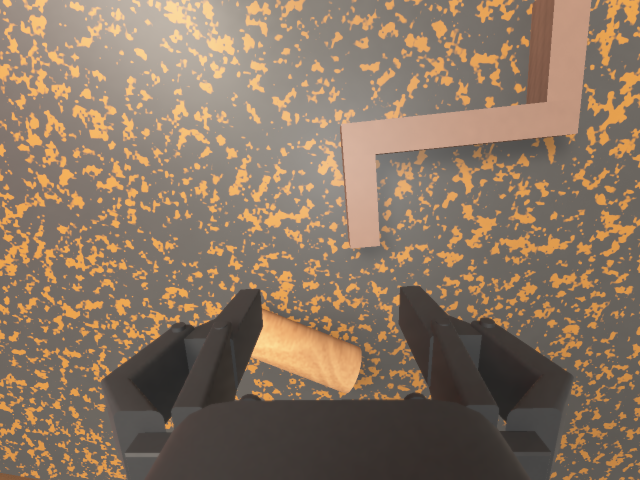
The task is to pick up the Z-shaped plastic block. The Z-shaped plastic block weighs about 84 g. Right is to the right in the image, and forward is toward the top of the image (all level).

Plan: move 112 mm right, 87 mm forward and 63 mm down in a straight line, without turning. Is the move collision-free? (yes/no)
no
